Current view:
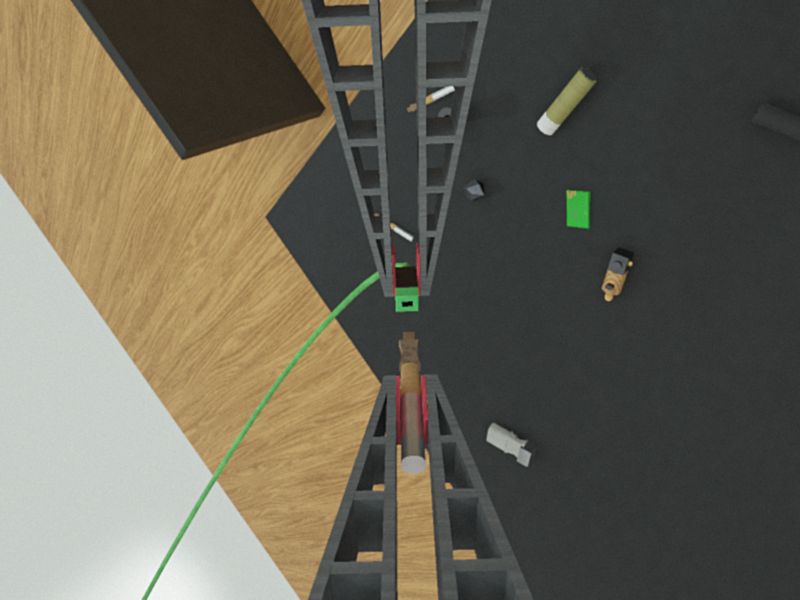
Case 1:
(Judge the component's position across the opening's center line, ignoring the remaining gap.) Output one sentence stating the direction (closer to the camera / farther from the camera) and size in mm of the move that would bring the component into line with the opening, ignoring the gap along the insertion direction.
Move it 1.0 mm closer to the camera.

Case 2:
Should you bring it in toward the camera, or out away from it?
In toward the camera
